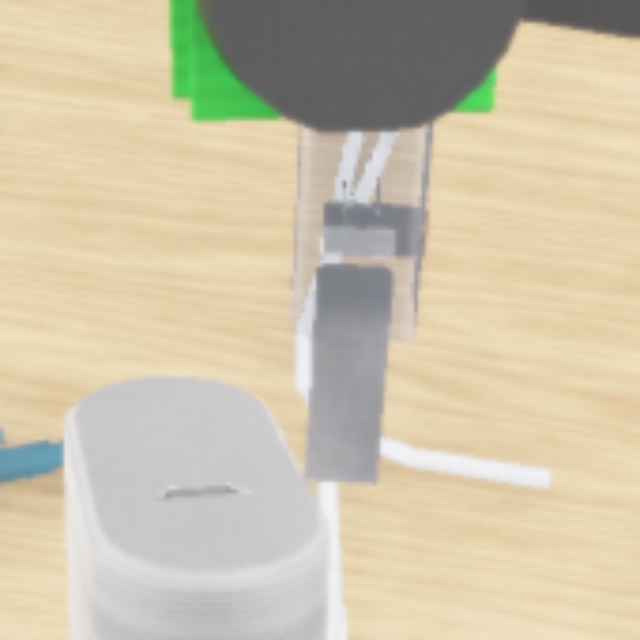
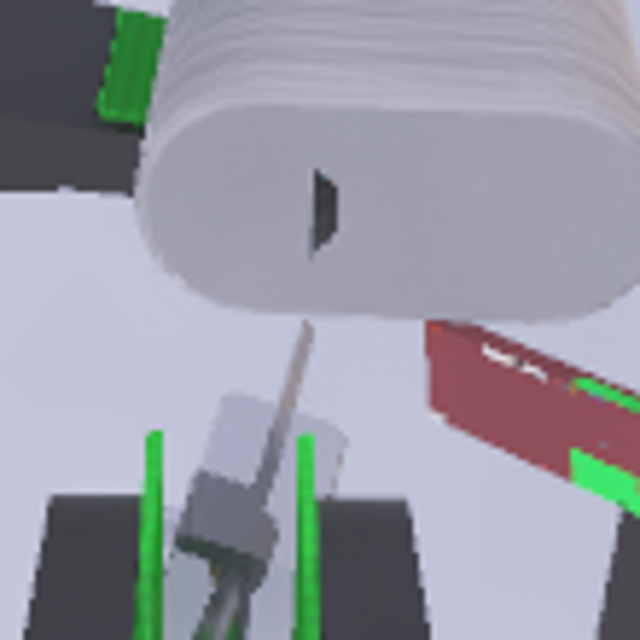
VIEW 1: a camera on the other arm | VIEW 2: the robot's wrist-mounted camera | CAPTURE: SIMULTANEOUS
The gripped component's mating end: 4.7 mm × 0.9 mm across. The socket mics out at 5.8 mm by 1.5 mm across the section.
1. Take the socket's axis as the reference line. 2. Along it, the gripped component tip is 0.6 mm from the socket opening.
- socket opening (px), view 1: (200, 489)
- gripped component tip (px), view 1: (340, 478)
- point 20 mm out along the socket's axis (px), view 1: (201, 194)
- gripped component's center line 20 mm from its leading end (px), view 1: (360, 195)
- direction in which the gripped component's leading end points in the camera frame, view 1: [-0.02, 0.90, 0.44]
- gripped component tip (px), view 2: (301, 349)
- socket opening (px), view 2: (324, 212)
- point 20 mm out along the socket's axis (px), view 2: (315, 396)
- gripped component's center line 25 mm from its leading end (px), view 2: (230, 602)
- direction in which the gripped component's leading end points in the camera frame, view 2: [0.17, -0.33, 0.93]
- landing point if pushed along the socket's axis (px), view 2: (302, 344)
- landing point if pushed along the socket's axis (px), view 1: (340, 487)
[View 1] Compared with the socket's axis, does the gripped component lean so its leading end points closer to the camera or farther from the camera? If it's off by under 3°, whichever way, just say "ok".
farther
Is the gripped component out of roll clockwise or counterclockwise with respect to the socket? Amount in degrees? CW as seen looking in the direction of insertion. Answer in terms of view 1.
clockwise, 15°
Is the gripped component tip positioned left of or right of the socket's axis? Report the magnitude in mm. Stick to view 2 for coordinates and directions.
left, 0.9 mm
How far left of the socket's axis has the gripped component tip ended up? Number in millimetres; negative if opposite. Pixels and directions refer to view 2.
0.9
